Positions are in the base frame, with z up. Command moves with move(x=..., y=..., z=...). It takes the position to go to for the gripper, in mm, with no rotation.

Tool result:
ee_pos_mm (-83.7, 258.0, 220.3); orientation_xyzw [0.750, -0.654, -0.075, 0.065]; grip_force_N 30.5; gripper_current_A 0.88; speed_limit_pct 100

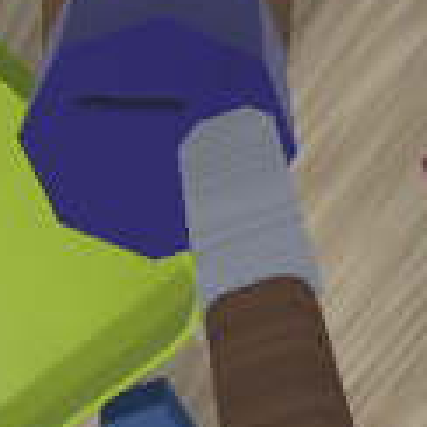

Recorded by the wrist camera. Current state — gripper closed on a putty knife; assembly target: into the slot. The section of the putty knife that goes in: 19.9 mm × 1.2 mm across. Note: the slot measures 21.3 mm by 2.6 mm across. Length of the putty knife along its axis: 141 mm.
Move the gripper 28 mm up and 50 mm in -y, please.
move(x=-83.7, y=208.0, z=248.3)
